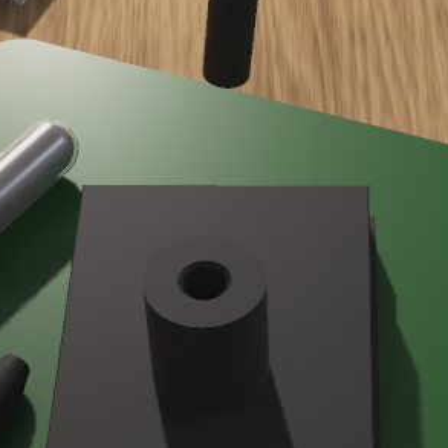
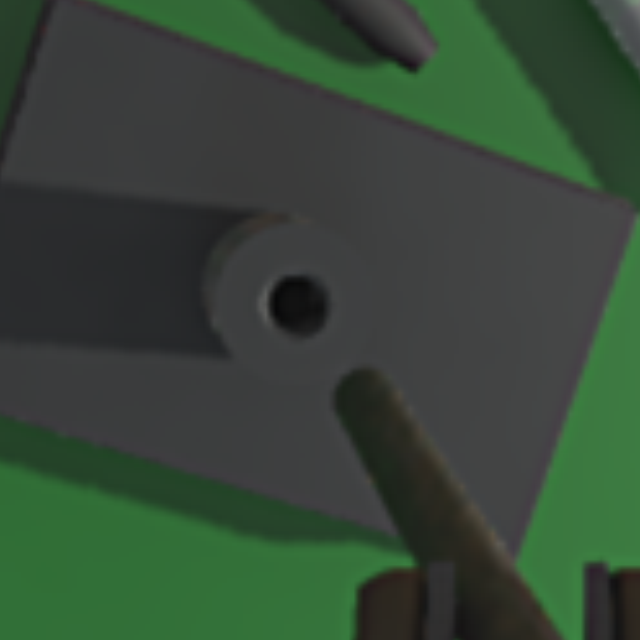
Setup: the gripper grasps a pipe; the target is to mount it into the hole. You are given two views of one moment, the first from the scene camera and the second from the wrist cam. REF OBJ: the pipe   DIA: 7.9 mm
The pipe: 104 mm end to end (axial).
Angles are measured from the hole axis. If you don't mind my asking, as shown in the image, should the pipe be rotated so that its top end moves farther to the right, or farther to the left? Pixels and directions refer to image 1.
Its top end should move 6.6° farther to the left.

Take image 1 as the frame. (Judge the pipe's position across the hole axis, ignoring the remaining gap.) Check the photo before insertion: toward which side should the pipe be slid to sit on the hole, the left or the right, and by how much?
The left, 5.9 mm

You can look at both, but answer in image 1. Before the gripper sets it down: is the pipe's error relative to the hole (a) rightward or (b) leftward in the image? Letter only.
a

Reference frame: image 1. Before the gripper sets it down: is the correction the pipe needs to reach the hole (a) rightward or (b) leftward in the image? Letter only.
b

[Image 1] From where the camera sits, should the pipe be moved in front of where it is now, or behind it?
in front

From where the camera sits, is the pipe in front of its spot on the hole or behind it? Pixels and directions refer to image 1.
behind

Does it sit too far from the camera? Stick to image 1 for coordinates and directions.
Yes.
